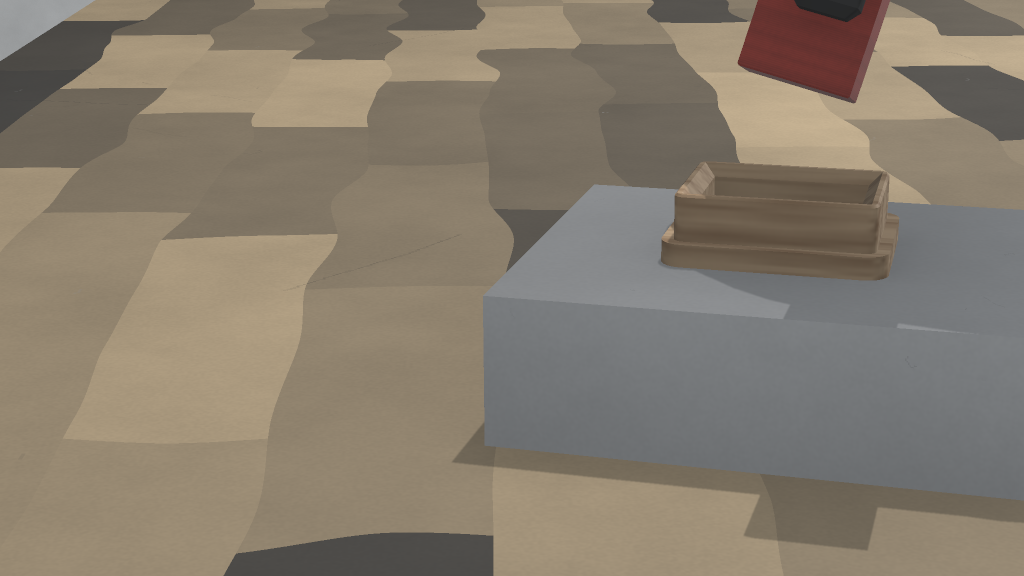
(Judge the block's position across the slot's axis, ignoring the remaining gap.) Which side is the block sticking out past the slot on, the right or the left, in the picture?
right

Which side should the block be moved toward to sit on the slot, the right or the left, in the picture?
left

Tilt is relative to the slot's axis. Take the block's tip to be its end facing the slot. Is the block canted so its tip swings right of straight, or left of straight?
Left

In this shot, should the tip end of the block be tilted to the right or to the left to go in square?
It should be tilted to the right.

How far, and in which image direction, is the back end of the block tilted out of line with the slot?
16° to the right

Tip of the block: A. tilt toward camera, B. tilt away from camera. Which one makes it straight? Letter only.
B

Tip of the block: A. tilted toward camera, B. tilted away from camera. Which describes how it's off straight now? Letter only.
A

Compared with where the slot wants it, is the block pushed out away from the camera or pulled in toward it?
Pushed out

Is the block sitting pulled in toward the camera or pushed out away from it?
Pushed out away from the camera, 15 mm.
